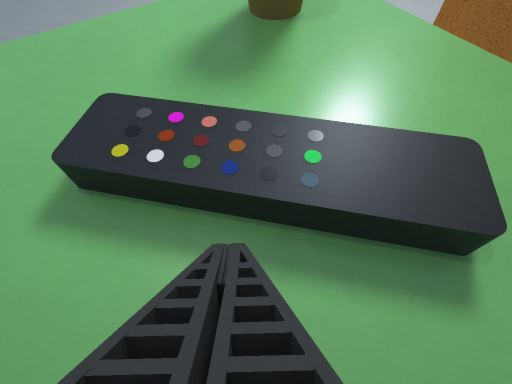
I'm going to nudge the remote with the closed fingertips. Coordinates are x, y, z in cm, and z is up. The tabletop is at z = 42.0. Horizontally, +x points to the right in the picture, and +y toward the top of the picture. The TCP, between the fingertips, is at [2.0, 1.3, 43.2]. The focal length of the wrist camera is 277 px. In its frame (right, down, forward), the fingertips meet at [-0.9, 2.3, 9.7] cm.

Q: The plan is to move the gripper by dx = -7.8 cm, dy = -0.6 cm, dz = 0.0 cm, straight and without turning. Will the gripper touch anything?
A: No.

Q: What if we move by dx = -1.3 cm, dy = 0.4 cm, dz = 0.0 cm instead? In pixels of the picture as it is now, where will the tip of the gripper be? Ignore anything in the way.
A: [194, 249]
